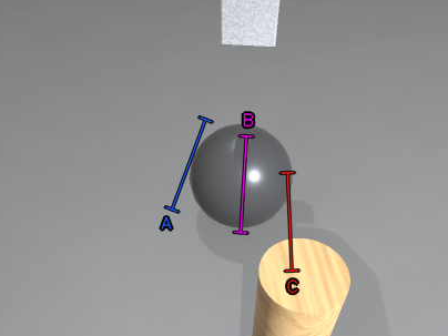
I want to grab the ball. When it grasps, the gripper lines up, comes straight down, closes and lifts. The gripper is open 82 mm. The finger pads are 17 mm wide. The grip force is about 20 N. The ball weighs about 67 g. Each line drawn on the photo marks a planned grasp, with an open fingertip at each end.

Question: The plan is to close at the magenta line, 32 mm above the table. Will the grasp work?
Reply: Yes
